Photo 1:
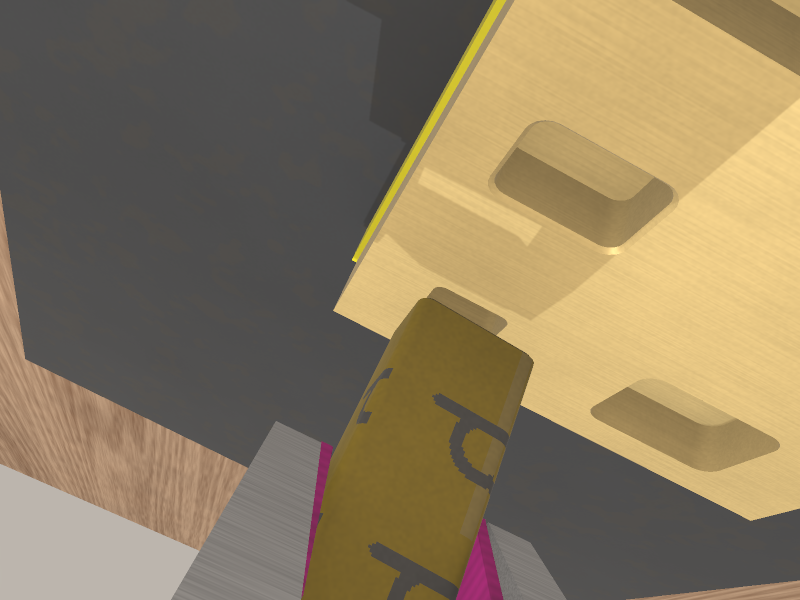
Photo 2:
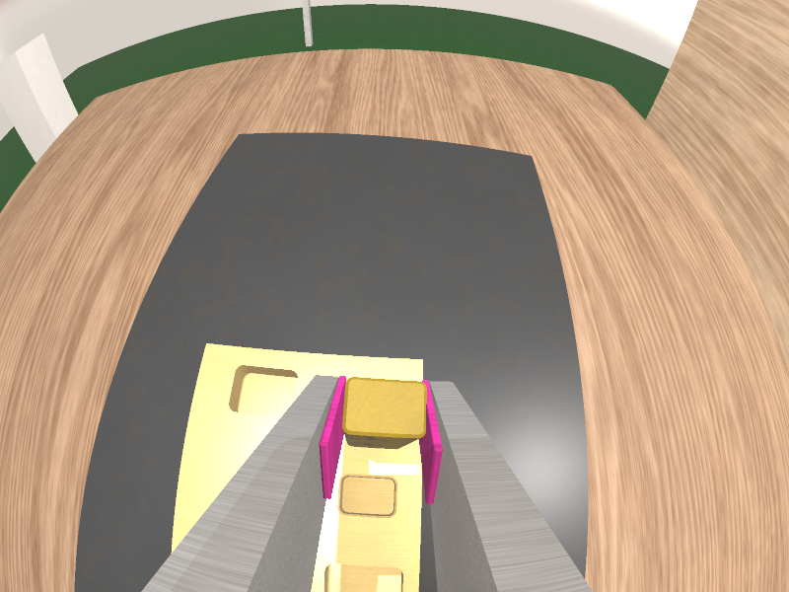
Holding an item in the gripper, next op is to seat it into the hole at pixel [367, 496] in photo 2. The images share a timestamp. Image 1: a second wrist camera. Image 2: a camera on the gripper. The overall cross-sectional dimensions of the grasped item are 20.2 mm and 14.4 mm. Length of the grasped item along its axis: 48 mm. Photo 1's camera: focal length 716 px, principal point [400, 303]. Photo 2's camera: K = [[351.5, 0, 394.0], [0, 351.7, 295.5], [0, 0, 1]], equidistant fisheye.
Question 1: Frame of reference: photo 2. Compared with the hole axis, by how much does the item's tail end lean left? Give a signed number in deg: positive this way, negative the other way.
-3.7

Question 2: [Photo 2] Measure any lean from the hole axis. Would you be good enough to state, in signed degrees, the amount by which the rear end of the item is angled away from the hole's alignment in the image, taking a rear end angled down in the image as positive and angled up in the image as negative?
+3.5°

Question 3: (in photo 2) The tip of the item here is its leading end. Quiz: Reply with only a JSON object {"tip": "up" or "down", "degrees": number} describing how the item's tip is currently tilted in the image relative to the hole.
{"tip": "up", "degrees": 3.5}

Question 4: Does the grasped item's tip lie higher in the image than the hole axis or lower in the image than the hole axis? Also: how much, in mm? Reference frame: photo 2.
higher, 25.4 mm

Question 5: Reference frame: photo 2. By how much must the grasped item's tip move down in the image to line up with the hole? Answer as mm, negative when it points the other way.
25.4
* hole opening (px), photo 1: [578, 192]
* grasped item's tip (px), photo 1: [462, 344]
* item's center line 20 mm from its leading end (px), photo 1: [418, 451]
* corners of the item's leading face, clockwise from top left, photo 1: [427, 295], [532, 356], [494, 389], [398, 333]
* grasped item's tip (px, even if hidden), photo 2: [375, 429]
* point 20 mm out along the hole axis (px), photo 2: [365, 497]
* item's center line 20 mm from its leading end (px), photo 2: [378, 422]
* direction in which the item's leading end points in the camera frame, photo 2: [-0.11, 0.47, 0.88]
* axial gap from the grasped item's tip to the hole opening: 15.0 mm
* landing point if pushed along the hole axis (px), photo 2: [375, 435]
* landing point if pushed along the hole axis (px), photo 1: [487, 273]

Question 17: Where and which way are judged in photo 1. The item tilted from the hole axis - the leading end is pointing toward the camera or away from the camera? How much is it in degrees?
away, 4.4°

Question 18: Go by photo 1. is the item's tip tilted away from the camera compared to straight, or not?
yes

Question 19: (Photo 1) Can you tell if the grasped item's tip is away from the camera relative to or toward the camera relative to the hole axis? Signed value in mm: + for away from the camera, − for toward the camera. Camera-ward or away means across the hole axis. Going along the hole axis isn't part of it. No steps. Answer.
23.7
